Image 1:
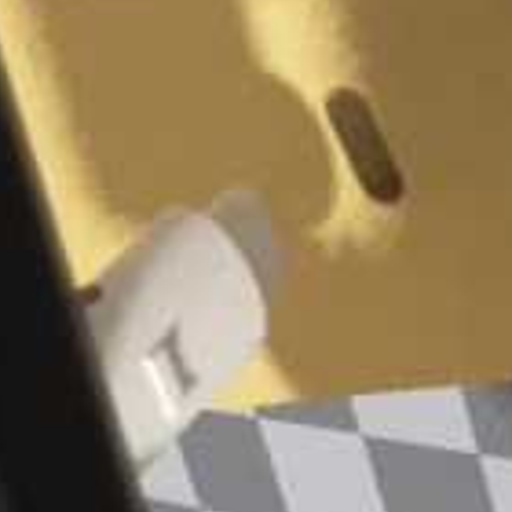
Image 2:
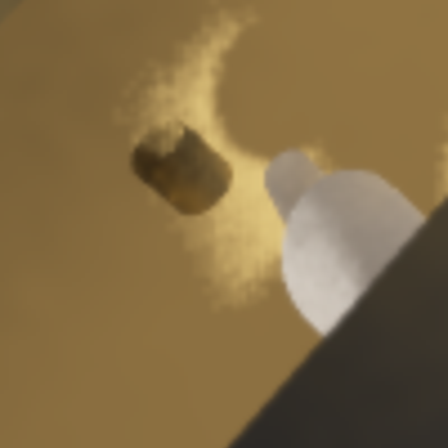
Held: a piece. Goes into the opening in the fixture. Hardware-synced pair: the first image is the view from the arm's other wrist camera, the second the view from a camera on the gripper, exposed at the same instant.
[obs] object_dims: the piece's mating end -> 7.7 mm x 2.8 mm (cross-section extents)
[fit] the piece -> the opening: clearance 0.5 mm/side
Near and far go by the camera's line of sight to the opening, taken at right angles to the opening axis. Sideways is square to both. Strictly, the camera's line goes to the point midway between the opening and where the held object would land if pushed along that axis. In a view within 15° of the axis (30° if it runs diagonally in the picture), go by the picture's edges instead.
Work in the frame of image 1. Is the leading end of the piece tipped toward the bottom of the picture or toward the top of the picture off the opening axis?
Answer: up
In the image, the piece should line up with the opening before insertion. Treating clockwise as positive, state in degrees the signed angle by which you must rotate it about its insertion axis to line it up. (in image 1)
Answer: -14°
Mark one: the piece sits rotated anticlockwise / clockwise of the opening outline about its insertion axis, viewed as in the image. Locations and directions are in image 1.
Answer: clockwise
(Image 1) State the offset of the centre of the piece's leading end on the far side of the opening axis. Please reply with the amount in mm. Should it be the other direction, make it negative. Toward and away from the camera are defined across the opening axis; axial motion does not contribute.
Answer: 3.7
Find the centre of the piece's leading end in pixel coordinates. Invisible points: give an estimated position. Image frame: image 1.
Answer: (258,232)
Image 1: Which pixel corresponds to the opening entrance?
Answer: (363,145)
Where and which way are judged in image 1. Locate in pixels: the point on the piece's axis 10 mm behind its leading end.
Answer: (168,323)
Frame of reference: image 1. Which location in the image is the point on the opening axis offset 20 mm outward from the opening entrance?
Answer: (171,287)
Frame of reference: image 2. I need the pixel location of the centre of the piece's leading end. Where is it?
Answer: (299,200)
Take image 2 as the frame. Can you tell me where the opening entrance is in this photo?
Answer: (183,169)
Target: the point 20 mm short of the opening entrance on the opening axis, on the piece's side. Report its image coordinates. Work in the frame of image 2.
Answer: (387,387)
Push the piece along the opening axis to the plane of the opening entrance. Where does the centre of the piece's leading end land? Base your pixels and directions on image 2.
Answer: (213,113)
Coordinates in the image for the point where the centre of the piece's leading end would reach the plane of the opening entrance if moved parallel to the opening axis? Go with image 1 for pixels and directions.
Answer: (337,174)
